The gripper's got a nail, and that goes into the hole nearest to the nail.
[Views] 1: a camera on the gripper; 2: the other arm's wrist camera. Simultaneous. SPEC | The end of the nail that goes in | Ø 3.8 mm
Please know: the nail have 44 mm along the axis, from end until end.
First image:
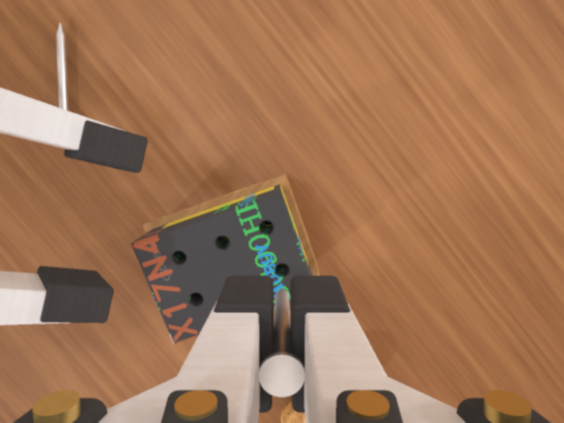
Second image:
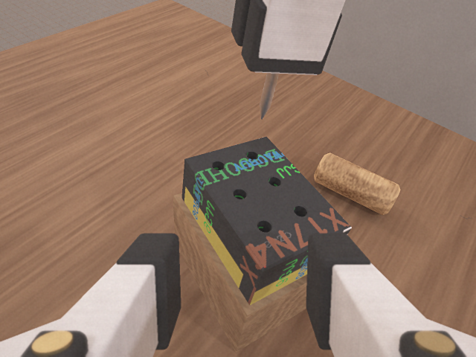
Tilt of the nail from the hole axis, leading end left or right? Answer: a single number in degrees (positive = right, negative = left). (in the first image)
0
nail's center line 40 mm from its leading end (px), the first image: [281, 363]
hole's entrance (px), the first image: [282, 270]
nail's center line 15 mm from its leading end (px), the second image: [271, 80]
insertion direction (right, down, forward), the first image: [0.00, -0.17, 0.98]
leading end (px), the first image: [282, 288]
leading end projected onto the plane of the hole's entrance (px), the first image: [282, 270]
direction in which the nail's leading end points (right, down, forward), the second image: [-0.17, 0.70, 0.70]
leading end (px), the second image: [261, 118]
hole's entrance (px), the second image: [252, 154]
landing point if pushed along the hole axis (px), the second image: [252, 154]
